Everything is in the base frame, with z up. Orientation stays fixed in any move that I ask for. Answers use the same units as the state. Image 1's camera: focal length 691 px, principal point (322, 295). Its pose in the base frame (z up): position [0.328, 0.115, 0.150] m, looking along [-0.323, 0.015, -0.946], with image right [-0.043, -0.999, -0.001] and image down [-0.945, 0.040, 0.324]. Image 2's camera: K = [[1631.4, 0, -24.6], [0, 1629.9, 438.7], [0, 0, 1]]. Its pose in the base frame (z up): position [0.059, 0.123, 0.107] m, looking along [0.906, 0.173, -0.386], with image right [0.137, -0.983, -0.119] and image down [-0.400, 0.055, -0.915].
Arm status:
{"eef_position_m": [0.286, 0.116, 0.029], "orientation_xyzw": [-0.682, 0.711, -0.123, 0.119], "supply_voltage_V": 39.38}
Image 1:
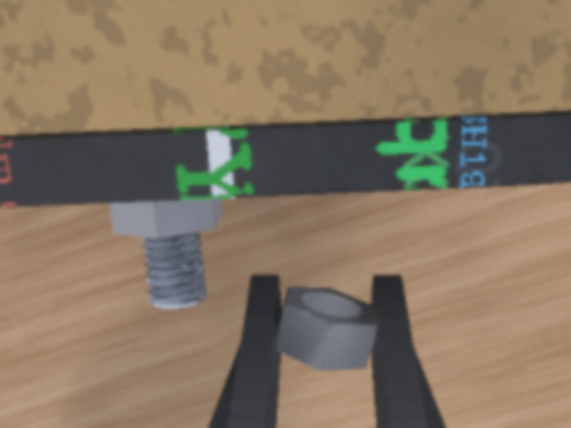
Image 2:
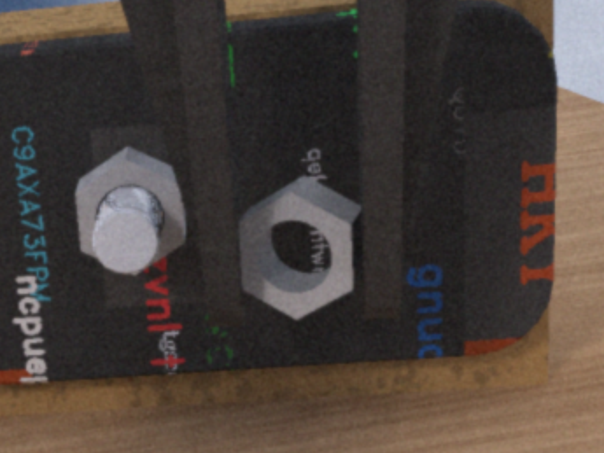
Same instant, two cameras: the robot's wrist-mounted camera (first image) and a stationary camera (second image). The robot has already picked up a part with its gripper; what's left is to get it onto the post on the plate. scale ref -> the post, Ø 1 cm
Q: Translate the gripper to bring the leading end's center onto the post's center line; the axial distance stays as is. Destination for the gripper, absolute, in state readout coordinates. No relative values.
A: [0.286, 0.142, 0.030]
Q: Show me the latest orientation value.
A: [-0.682, 0.711, -0.123, 0.119]
